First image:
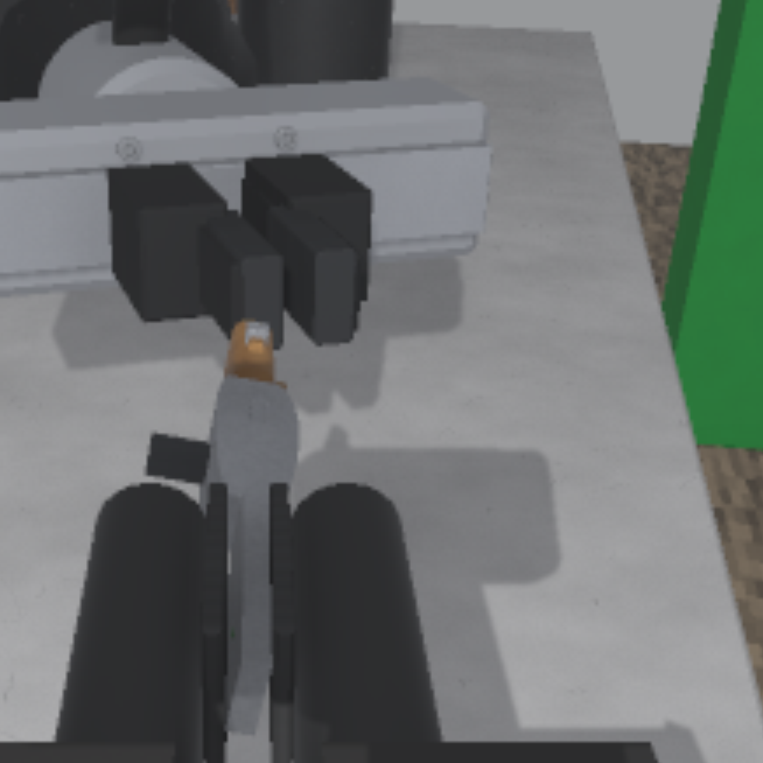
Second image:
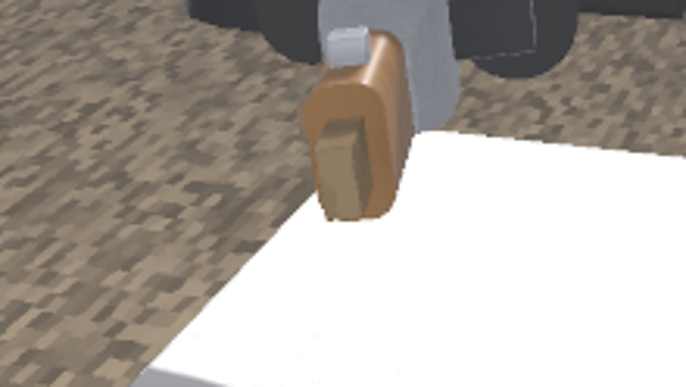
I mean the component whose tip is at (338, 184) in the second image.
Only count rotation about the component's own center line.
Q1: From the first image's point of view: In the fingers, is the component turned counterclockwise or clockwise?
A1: clockwise
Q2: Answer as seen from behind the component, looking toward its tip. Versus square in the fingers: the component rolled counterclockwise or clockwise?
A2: clockwise
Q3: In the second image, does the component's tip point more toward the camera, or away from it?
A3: toward
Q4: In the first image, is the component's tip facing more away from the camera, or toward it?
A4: away
